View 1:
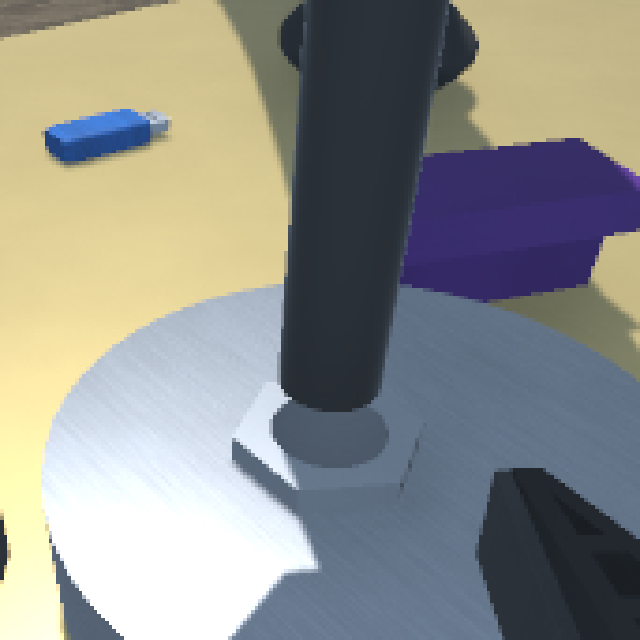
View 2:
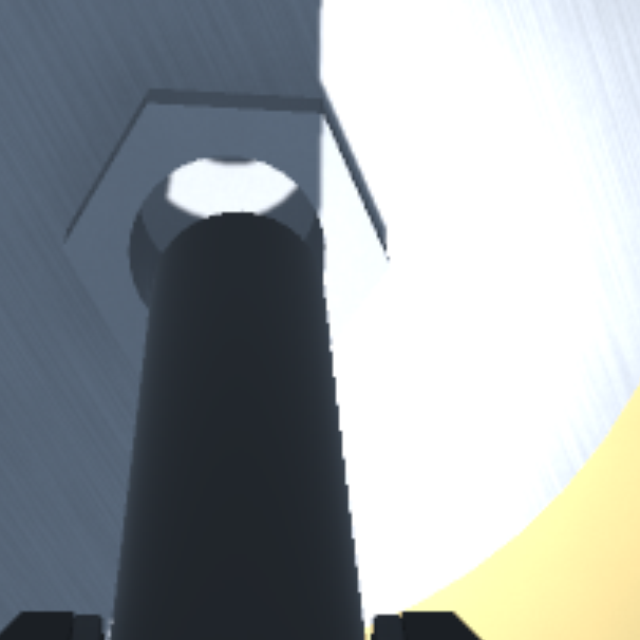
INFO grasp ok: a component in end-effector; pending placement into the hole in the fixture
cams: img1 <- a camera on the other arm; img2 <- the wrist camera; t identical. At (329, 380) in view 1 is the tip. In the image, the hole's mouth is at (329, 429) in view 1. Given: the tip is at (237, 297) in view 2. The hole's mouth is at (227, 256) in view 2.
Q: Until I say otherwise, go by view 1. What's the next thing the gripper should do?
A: It's lined up and straight, so slide it straight in.
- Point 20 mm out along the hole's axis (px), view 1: (340, 343)
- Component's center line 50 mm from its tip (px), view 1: (364, 101)
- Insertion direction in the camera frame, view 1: [-0.03, 0.70, 0.71]
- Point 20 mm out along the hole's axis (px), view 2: (226, 327)
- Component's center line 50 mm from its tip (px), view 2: (237, 533)
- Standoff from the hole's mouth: 12.0 mm
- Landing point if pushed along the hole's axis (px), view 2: (237, 257)
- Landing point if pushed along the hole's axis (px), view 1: (323, 429)
